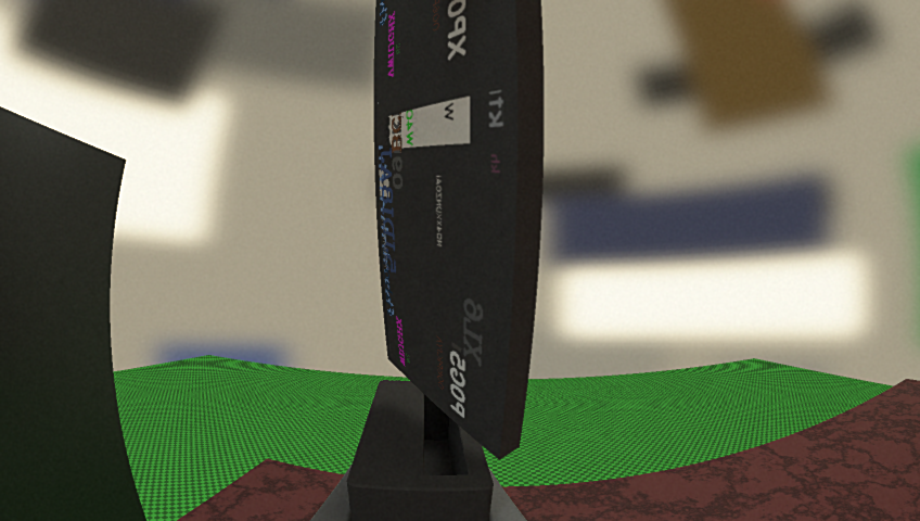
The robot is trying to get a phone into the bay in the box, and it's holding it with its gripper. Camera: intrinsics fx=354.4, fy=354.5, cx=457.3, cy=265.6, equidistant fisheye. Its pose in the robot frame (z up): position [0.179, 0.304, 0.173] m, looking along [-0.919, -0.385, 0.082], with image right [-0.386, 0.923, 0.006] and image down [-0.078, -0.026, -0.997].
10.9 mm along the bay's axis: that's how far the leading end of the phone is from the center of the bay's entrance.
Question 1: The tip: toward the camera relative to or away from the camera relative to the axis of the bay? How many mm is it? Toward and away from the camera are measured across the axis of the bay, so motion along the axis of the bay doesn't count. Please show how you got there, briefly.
Tip at (442, 399), bay at (440, 419)
Gap along the axis ≈ 10.9 mm
Pushed straight in, it lands at (441, 430)
Its miss has a component of 10.2 px toward the camera
Scale that way ≈ 1.4 px/mm
Offset = 10.2 / 1.4 = 7.3 mm
Final answer: toward, 7.3 mm
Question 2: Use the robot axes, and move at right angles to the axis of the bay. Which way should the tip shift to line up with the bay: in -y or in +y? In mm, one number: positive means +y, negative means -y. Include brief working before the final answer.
Move right ≈ -0.2 mm, along [-0.42, 0.91, -0.04]
Move away from the camera ≈ 7.3 mm, along [-0.90, -0.41, 0.12]
y: -0.2 × 0.91 + 7.3 × -0.41 = -3.2 mm
Final answer: -3.2
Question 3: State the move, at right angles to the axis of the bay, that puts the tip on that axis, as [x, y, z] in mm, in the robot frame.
[-6.5, -3.2, 0.9]
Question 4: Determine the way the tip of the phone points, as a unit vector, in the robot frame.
[-0.35, -0.14, -0.93]
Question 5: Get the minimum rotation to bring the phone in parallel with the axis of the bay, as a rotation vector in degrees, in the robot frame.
[3, -15, 1]
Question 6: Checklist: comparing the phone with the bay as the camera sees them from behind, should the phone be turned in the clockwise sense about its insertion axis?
Yes
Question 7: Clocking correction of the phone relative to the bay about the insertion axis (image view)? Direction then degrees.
CW 32 deg
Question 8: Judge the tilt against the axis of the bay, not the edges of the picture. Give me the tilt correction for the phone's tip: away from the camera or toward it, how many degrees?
Toward the camera, 15°
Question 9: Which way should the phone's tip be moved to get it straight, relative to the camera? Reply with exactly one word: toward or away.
toward
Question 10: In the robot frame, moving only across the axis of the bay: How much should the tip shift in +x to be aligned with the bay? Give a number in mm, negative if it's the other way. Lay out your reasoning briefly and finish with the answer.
Move right ≈ -0.2 mm, along [-0.42, 0.91, -0.04]
Move away from the camera ≈ 7.3 mm, along [-0.90, -0.41, 0.12]
x: -0.2 × -0.42 + 7.3 × -0.9 = -6.5 mm
Final answer: -6.5
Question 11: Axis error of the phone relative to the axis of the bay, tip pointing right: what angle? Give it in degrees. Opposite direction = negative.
3
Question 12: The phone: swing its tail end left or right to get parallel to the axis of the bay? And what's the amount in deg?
right, 3 degrees
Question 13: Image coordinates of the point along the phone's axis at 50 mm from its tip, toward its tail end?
(438, 238)
